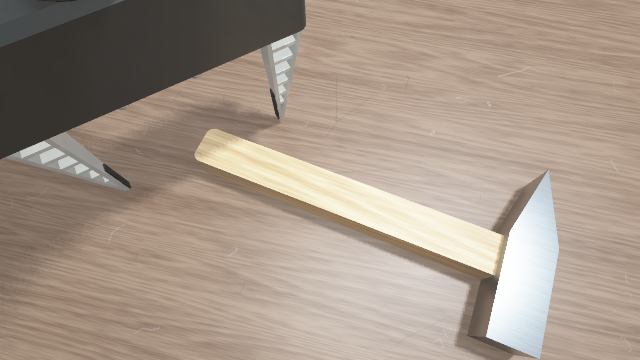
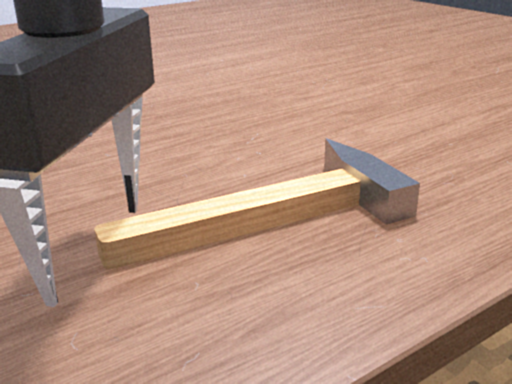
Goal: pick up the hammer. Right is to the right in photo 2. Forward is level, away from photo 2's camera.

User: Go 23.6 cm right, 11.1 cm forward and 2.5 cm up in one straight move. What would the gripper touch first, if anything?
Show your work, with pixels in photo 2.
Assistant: Path of the gripper's tip: (97, 252) to (426, 145)
Height above the table: 0.7 cm to 3.2 cm
After 16.4 cm, a finger hits the hammer at (332, 145).
Answer: The hammer
